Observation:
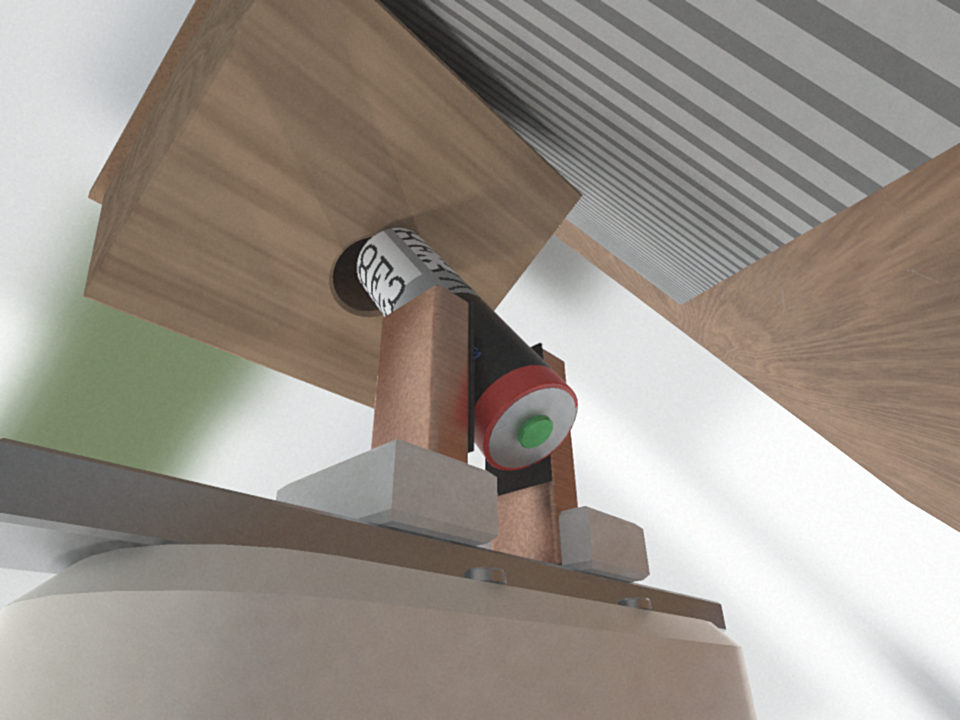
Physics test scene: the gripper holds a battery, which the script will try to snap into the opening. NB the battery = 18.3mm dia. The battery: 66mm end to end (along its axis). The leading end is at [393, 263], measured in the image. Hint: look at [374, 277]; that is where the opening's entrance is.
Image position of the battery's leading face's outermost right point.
[427, 255]
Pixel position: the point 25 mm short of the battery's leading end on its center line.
[434, 312]
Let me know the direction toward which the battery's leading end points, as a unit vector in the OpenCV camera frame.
[-0.46, -0.54, 0.71]
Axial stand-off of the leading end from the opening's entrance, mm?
2.1 mm
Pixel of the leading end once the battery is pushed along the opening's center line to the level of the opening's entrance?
[390, 259]
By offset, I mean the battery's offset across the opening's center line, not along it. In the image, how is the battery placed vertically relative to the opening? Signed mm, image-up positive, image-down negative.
+3.8 mm
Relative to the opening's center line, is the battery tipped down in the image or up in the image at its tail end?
down
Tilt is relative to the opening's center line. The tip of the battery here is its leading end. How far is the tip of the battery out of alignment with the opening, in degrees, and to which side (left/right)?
3 degrees, left
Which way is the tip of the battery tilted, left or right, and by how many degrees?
Left, 3 degrees
